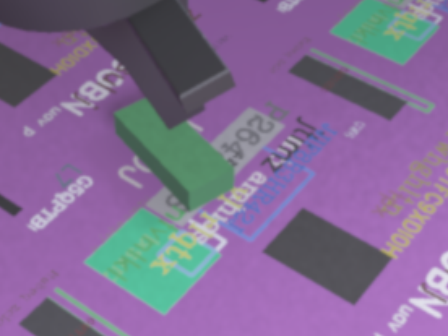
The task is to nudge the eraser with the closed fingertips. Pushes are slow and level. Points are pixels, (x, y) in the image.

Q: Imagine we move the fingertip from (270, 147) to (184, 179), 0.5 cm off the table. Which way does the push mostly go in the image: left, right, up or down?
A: left

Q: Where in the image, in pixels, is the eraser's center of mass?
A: (172, 150)

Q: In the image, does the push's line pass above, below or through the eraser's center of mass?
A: Below it

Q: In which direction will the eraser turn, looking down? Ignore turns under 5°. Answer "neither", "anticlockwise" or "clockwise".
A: clockwise
